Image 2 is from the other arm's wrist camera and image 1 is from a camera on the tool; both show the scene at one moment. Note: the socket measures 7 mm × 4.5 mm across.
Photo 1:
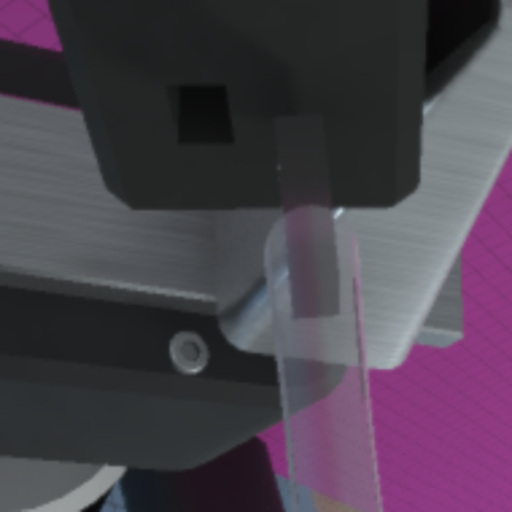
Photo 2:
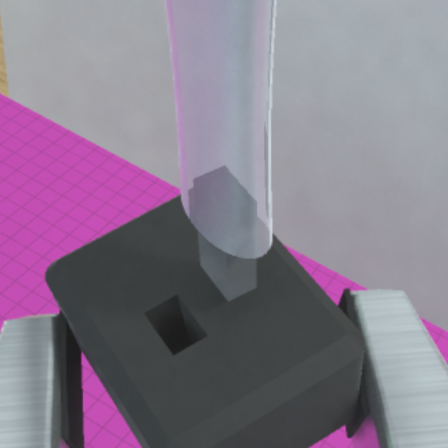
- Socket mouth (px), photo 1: (201, 115)
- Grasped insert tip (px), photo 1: (299, 140)
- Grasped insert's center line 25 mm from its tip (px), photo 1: (330, 444)
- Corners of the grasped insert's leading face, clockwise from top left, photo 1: (273, 115), (322, 112), (324, 163), (277, 167)
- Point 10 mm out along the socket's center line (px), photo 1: (200, 233)
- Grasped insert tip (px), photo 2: (228, 277)
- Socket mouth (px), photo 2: (175, 324)
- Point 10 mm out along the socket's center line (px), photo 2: (159, 269)
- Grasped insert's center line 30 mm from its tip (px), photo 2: (218, 27)
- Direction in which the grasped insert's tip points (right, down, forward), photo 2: [0.03, 0.53, 0.85]
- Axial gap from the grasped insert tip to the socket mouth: 0.24 cm
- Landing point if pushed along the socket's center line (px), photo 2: (230, 290)
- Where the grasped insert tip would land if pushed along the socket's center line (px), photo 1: (299, 111)
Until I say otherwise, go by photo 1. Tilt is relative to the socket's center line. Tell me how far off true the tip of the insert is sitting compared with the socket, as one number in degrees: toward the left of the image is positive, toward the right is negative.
5°
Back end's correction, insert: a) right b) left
b
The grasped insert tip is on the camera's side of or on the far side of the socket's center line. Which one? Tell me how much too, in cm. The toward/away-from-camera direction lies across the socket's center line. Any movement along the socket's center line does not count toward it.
Camera's side, 0.10 cm
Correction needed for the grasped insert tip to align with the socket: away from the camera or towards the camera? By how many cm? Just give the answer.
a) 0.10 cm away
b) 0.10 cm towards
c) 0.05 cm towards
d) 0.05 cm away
a
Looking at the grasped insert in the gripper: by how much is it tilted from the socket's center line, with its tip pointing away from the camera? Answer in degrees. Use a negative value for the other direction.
+1
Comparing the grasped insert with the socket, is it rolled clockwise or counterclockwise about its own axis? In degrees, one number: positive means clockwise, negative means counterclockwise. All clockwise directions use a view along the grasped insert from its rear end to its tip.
+1
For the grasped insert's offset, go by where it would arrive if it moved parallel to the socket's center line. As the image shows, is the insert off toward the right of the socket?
Yes
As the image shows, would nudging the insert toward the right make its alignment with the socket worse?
Yes
